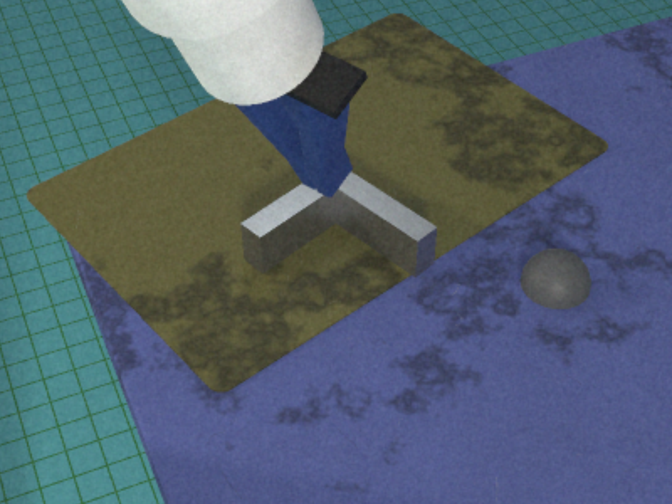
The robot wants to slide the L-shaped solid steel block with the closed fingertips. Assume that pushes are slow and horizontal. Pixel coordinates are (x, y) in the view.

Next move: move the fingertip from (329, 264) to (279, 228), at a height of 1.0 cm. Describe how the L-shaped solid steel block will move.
It slides, and turns clockwise by about 20° (seen from above).
